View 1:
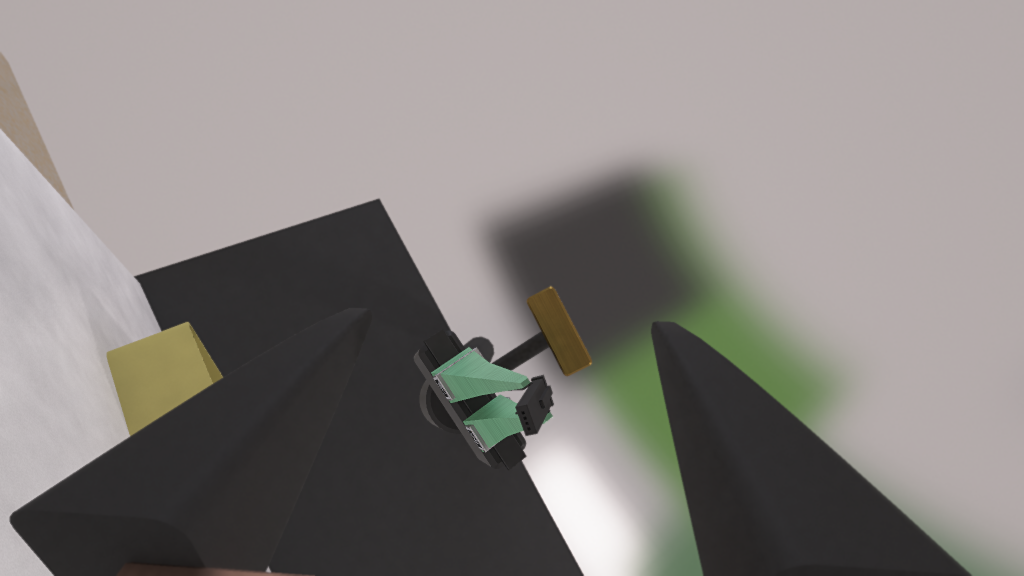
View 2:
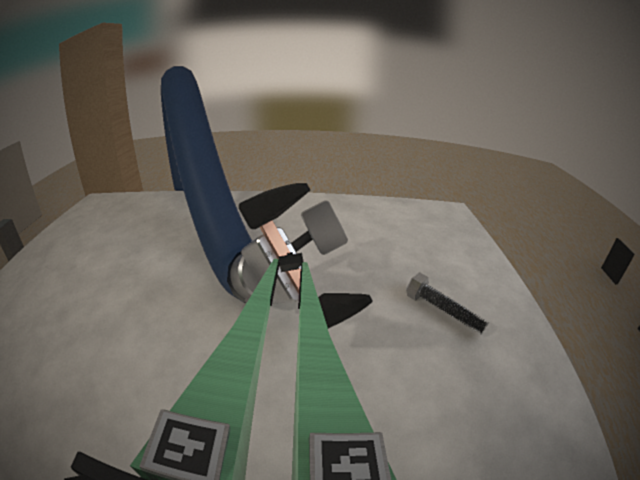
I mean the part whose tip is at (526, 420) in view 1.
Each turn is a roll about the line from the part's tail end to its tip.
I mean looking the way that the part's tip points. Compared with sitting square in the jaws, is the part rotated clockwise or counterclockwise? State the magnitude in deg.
counterclockwise, 16°
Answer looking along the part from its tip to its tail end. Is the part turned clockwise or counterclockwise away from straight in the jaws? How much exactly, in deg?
clockwise, 16°
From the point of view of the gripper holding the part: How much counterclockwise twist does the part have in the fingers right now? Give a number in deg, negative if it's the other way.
16
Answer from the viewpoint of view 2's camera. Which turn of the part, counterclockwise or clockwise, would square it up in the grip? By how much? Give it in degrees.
clockwise, 16°
